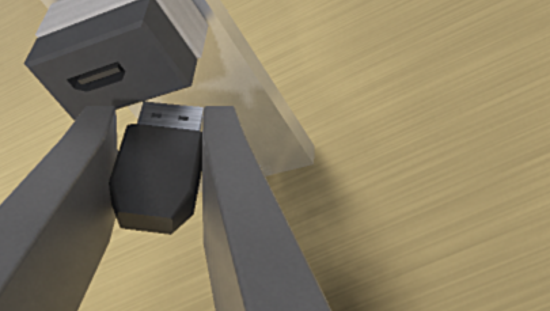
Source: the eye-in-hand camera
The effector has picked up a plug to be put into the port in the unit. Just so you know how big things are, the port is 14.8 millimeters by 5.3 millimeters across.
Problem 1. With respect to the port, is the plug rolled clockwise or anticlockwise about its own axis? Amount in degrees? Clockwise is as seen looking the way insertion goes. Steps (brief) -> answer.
Across its tip, its midline runs from x=143, y=107 to x=203, y=113
Matched to the port, that would run from x=148, y=117 to x=199, y=102
So it's rolled about 30° clockwise
Answer: 30° clockwise
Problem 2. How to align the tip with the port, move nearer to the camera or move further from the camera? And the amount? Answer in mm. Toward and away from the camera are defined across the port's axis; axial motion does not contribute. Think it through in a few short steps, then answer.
Tip at x=173, y=110, port at x=98, y=78
Gap along the axis ≈ 1.1 mm
Pushed straight in, it lands at x=174, y=106
Its miss has a component of 5.1 px further from the camera
Scale that way ≈ 3.0 px/mm
Offset = 5.1 / 3.0 = 1.7 mm
Answer: 1.7 mm nearer
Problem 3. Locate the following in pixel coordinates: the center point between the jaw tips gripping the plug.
x=161, y=156
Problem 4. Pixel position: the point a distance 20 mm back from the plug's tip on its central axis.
x=156, y=178
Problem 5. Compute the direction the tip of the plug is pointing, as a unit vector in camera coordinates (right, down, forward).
[0.13, -0.61, 0.78]
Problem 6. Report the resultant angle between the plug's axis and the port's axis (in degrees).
0
